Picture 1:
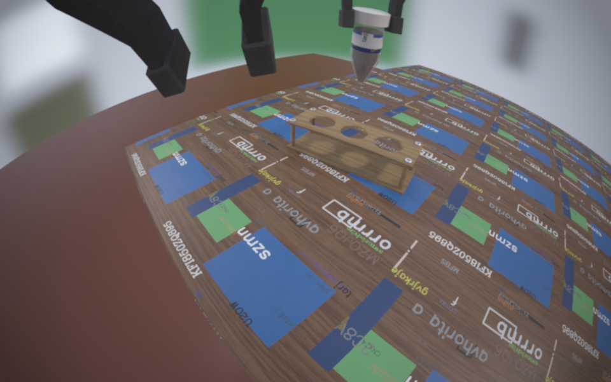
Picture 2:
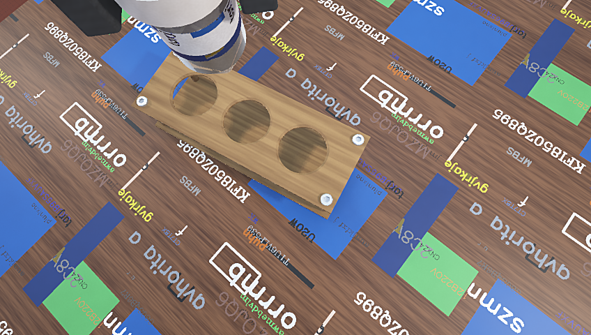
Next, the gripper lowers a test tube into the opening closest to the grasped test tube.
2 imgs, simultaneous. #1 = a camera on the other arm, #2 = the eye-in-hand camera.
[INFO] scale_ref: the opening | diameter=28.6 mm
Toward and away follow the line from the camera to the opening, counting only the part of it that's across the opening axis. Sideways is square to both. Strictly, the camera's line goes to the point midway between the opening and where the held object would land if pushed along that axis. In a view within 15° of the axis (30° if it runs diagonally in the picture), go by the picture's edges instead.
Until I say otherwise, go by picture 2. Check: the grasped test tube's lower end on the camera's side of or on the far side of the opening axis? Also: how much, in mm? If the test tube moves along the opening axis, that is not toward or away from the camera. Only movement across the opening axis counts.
far side, 1.9 mm
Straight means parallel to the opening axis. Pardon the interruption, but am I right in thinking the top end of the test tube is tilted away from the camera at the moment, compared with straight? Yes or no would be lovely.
No
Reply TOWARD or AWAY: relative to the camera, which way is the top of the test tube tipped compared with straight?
TOWARD
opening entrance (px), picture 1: x=354, y=131
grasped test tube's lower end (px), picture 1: x=360, y=81
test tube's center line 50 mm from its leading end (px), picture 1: x=368, y=31
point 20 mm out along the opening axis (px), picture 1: x=356, y=113
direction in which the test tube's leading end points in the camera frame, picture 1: [-0.02, 0.64, 0.77]
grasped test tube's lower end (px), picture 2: x=224, y=66
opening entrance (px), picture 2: x=246, y=120
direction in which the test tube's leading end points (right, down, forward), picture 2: [0.00, 0.10, 1.00]
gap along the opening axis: 52.4 mm
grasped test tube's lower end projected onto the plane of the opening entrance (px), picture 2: x=247, y=117
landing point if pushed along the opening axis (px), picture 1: x=354, y=130
